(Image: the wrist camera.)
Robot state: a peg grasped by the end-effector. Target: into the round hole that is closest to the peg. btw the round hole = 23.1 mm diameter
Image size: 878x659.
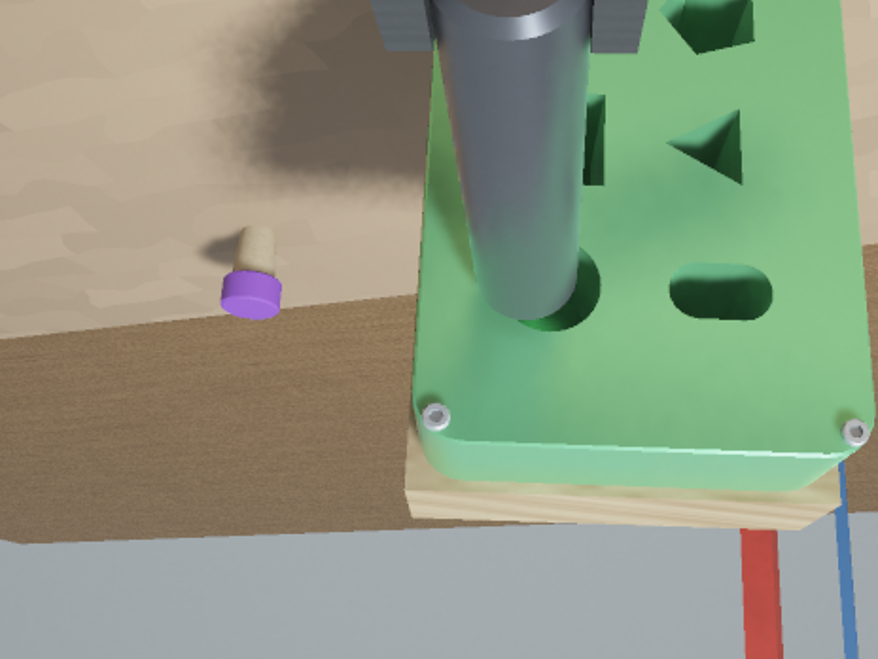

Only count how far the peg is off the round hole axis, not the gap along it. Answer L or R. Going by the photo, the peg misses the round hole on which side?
L
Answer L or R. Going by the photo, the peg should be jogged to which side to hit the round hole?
R
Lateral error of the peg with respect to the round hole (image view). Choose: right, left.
Left
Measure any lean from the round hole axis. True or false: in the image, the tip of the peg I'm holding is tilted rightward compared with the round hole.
True
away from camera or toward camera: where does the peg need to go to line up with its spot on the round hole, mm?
away from camera, 0.7 mm
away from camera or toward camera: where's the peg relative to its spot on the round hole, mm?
toward camera, 0.7 mm
